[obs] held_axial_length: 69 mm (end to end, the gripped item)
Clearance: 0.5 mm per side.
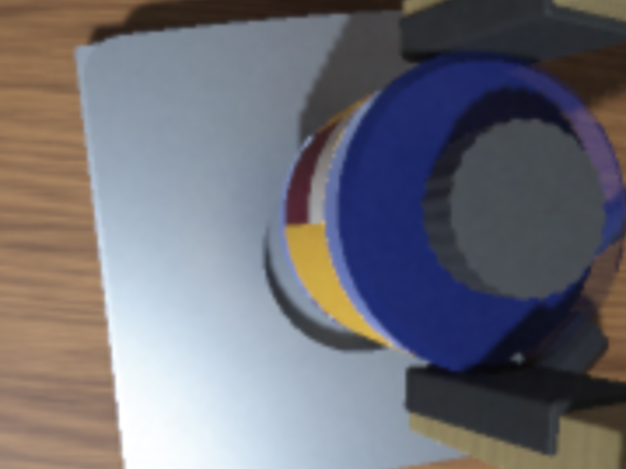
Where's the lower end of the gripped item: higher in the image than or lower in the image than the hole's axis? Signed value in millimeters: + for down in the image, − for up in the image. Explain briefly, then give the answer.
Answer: Leading end at (392, 219), hole at (361, 253)
Gap along the axis ≈ 37.5 mm
Pushed straight in, it lands at (350, 223)
Its miss has a component of 29.6 px up in the image
Scale that way ≈ 3.85 px/mm
Offset = 29.6 / 3.85 = 7.7 mm
Final answer: -7.7

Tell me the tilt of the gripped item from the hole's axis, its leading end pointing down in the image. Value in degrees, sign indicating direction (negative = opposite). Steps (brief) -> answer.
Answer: Leading end at (392, 219)
50 mm back along its center line: (480, 212)
If it were straight, that would be at (480, 212)
The difference has a component of 0.0 px up in the image
At about 6.21 px/mm, that's 0.0 / 6.21 = 0.0 mm
Its back end leans asin(0.0 / 50) = 0° that way
Final answer: 0

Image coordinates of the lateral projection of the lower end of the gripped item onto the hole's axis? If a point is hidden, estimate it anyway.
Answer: (404, 255)

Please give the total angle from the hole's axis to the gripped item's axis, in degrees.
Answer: 0
